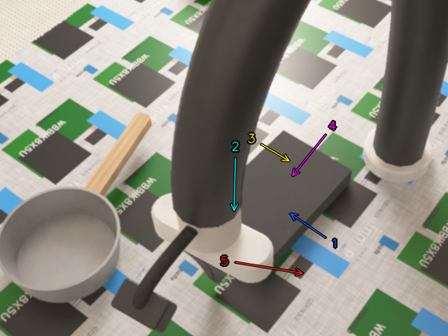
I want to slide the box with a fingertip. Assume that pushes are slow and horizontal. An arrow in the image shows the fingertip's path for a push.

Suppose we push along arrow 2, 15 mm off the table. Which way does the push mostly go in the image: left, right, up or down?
down

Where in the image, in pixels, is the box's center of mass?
(275, 198)

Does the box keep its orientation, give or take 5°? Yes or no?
No
